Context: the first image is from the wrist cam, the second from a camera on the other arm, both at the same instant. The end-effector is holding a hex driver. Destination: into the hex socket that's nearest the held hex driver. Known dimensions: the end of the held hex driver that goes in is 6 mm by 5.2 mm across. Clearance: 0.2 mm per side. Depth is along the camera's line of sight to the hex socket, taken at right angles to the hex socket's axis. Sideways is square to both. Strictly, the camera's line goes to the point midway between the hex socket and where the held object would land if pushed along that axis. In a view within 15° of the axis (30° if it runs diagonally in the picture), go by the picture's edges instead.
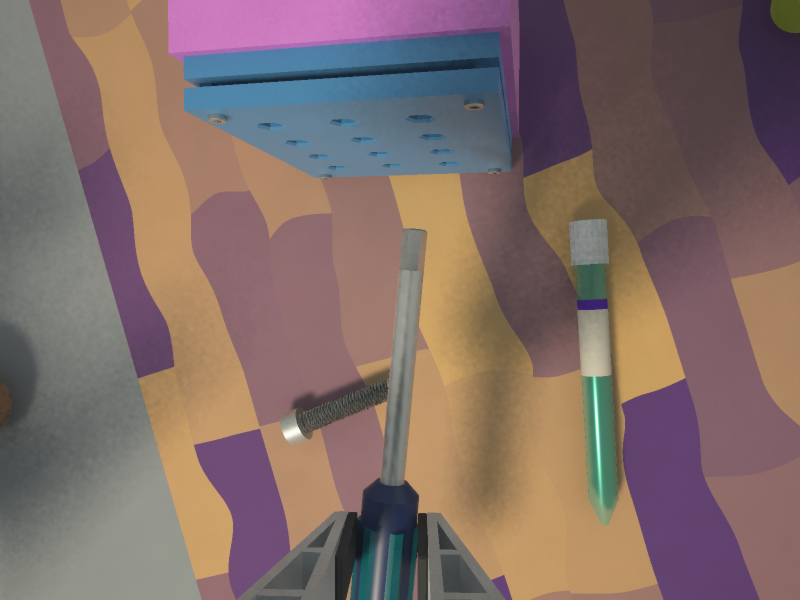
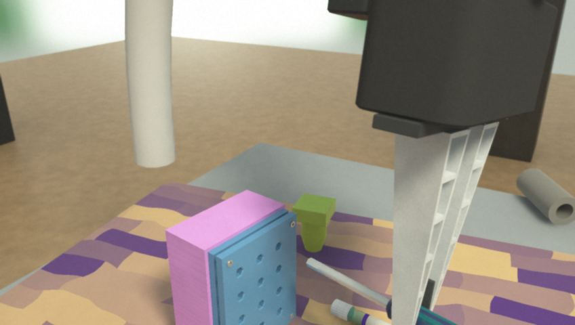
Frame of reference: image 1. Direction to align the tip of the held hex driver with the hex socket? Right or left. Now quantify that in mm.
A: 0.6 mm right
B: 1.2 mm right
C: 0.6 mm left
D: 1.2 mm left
B

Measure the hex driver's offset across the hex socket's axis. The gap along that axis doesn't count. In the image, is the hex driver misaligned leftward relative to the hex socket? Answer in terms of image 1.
Yes
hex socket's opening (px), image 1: (420, 118)
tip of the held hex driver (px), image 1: (415, 229)
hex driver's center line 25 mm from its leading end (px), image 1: (405, 332)
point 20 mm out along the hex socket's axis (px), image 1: (420, 202)
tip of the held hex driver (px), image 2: (308, 261)
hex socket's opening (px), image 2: (278, 246)
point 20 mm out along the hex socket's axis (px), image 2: (302, 257)
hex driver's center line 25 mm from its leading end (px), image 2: (338, 277)
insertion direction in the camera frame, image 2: [-0.77, -0.25, 0.58]
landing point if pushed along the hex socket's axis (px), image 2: (277, 247)
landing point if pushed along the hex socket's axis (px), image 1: (415, 119)
